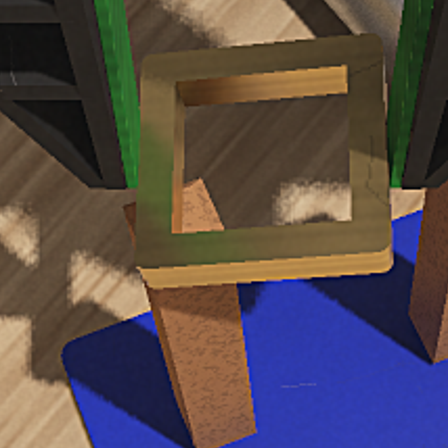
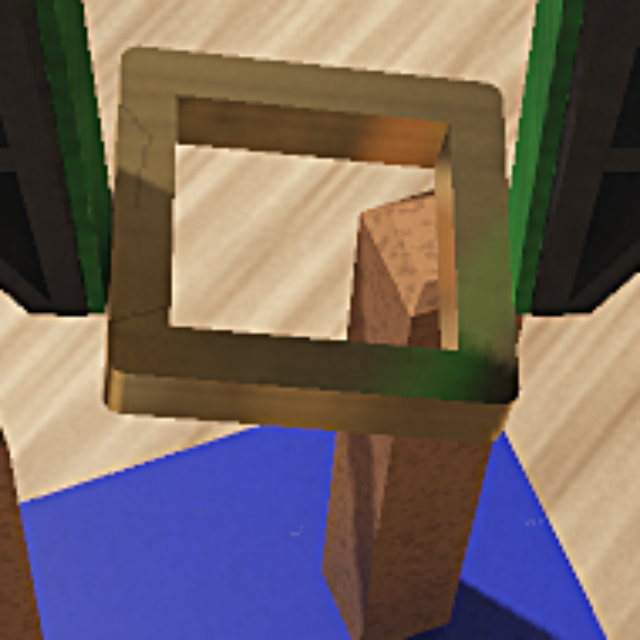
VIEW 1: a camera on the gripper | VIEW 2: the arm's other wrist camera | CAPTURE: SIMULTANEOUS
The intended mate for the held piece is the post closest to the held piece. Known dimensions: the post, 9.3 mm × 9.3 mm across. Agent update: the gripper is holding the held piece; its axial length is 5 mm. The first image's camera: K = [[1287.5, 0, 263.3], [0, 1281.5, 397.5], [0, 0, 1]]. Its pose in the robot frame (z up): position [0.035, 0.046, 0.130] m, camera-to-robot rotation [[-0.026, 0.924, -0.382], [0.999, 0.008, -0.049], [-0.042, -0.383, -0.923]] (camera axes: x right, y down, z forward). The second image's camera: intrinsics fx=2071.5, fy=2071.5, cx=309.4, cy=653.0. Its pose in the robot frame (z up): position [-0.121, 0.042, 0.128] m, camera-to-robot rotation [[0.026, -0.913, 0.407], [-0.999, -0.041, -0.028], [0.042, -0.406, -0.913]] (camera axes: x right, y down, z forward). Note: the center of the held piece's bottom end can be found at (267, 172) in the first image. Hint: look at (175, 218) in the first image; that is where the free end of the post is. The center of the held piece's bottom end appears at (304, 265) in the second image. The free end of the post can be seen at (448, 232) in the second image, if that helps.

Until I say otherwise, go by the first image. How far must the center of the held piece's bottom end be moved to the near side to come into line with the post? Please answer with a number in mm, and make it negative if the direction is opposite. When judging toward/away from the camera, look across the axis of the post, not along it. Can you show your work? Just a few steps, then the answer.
The first image: leading end at (267, 172), post at (175, 218)
The second image: leading end at (304, 265), post at (448, 232)
Let g be the gap along the axis, d the offset away from the first image's camera, and s the offset to the right in the first image
s ≈ 10.6 mm
In the first image it looks 2.9 mm out along the axis: 0.52 g + 0.85 d - 0.06 s = 2.9
In the second image it looks -3.7 mm out along the axis: 0.59 g - 0.77 d - 0.24 s = -3.7
Solving: g = 1.9 mm, d = 3.0 mm
=> 3.0

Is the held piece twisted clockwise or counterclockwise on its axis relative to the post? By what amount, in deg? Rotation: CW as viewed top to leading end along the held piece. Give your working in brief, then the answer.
Across its leading end, its midline runs from (148, 182) to (389, 162)
Matched to the post, that would run from (156, 221) to (378, 123)
So it's rolled about 22° clockwise
=> Clockwise, 22°

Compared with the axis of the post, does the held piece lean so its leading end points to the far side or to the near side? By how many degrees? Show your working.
If it were straight, the held piece would be seen about 33° from end-on
It's seen about 32° from end-on
Its top leans 33 - 32 = 1° to the near side, so its leading end points to the far side
=> Far side, 1°

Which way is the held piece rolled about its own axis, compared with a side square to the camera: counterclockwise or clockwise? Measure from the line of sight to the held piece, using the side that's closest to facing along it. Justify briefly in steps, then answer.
Across its leading end, its midline runs from (148, 182) to (389, 162)
Square to the camera, that would run from (151, 207) to (384, 137)
So it's rolled about 14° clockwise
=> Clockwise
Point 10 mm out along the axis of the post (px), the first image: (164, 168)
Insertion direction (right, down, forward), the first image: [0.04, 0.38, 0.92]
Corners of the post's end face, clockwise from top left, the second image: (388, 209), (472, 183), (509, 255), (424, 282)
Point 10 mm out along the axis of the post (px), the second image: (464, 141)
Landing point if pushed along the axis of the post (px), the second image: (302, 282)
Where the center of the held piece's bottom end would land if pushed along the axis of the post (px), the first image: (268, 182)
